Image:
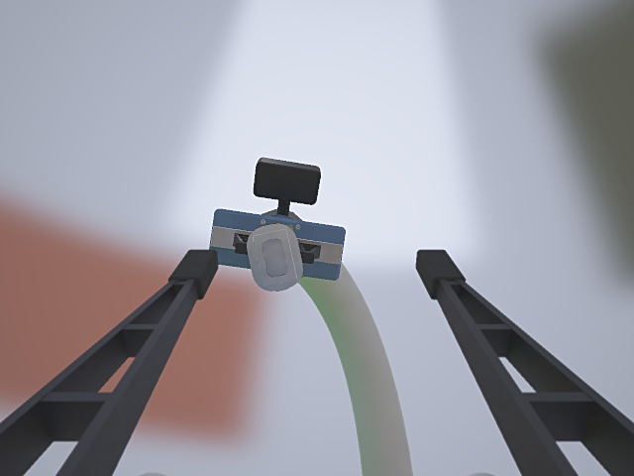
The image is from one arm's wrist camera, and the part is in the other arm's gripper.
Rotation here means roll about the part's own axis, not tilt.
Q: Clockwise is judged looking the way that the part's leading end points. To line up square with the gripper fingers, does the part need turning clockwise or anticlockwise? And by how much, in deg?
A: Anticlockwise, 21°
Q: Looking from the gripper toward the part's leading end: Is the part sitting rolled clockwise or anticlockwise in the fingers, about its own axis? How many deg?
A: Clockwise, 21°
